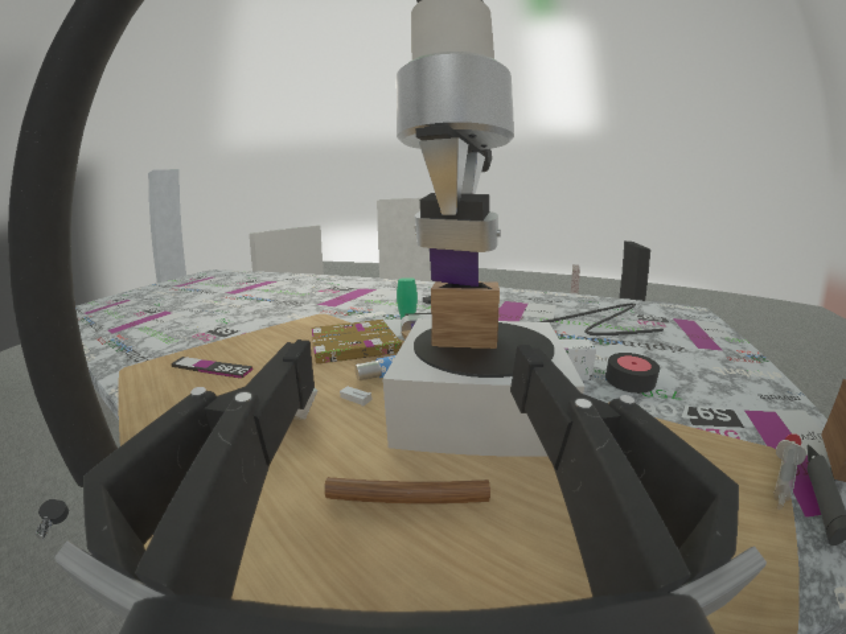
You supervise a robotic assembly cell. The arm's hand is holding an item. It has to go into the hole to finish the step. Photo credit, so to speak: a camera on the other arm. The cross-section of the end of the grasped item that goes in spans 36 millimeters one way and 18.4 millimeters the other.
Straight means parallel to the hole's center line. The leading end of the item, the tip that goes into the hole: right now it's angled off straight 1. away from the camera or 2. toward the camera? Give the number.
1

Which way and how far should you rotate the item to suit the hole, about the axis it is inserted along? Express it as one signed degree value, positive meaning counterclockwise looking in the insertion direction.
+13°

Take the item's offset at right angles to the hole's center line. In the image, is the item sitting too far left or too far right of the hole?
Left
